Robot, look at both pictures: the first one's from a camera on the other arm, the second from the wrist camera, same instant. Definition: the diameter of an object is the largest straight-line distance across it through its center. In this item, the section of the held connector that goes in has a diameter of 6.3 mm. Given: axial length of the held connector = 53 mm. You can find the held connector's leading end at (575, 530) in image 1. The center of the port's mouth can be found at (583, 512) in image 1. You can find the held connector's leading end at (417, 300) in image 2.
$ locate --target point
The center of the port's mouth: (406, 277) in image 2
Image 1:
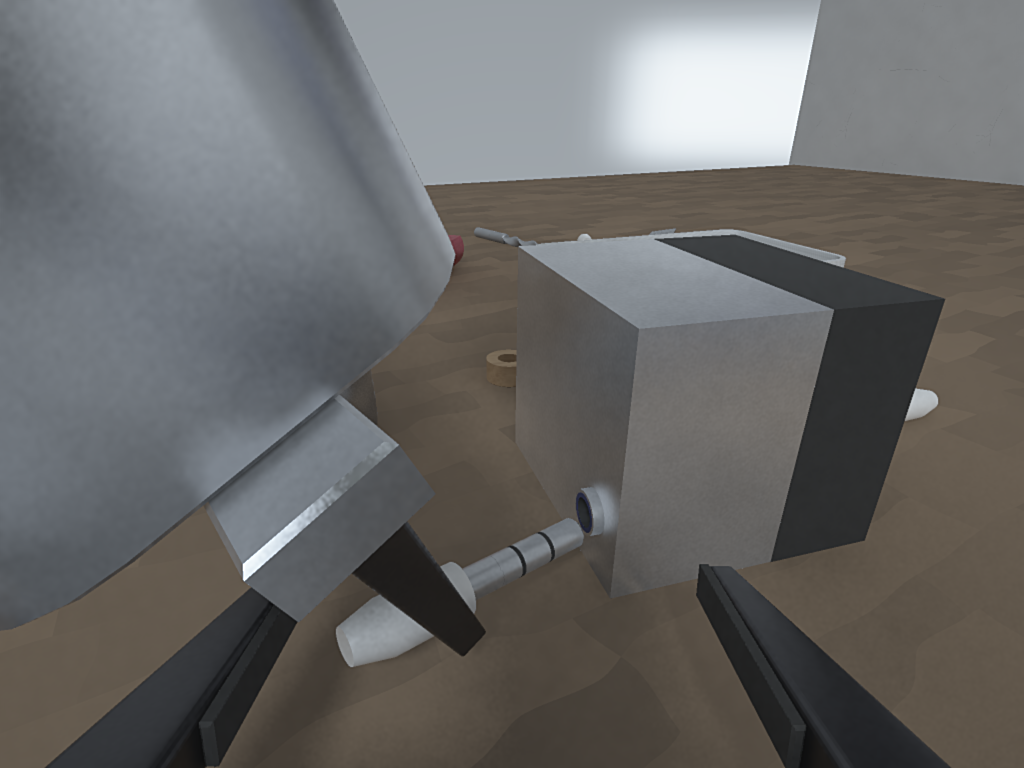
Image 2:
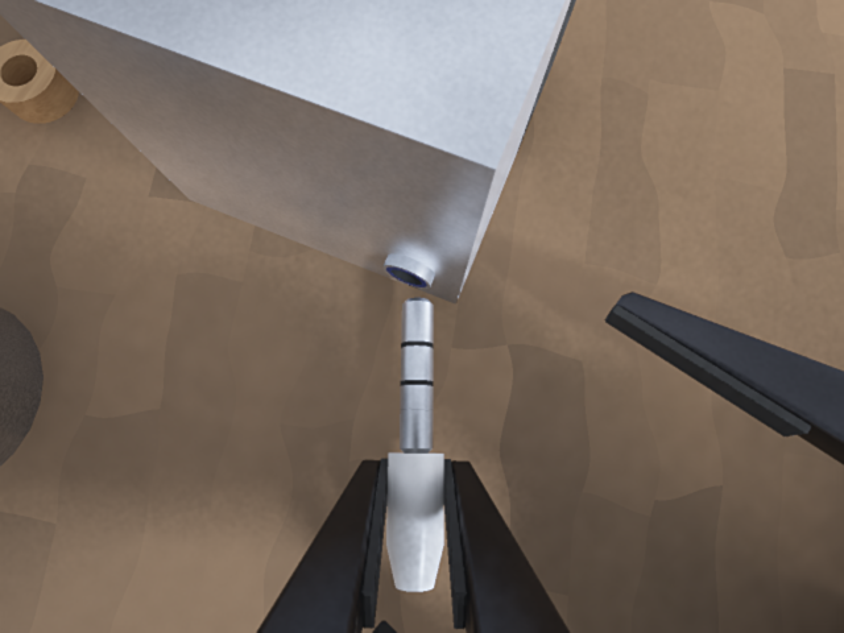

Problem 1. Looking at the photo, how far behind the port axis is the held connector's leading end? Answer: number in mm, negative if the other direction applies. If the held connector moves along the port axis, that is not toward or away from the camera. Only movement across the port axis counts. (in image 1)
-2.0
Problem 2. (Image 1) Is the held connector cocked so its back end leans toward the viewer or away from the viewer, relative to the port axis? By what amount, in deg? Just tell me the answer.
18° toward
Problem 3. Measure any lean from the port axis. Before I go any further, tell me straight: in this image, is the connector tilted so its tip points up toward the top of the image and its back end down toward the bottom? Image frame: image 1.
Yes
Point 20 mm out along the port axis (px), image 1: (496, 528)
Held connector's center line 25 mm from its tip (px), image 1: (481, 578)
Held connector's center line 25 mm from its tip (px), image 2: (416, 426)
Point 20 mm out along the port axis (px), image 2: (367, 368)
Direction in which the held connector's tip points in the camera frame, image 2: [0.01, -0.97, 0.26]
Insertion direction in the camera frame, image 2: [0.38, -0.90, 0.20]
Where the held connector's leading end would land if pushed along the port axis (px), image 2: (423, 286)
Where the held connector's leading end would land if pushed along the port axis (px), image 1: (590, 528)
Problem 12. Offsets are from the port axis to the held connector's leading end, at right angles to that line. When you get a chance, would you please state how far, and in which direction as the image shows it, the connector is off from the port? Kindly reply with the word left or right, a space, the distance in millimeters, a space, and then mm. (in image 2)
right 4.0 mm
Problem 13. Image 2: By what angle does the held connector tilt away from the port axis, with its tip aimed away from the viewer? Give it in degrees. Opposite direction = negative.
+5
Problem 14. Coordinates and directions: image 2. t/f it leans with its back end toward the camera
true
